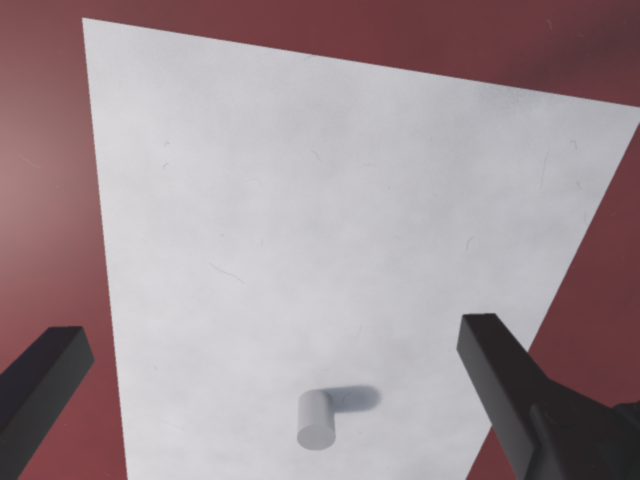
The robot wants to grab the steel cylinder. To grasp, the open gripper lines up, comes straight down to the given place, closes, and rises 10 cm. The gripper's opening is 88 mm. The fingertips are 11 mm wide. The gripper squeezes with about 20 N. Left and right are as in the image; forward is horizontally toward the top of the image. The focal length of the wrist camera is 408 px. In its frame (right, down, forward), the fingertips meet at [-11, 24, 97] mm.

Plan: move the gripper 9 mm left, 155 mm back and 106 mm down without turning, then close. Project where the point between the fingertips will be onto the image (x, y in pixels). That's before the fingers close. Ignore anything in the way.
[284, 418]

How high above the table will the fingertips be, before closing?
13 mm

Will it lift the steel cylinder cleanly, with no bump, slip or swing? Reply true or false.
true

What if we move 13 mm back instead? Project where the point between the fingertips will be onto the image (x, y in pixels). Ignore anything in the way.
[277, 378]

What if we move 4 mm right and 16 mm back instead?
[292, 387]

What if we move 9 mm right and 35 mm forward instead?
[310, 200]

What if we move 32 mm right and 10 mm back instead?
[403, 368]
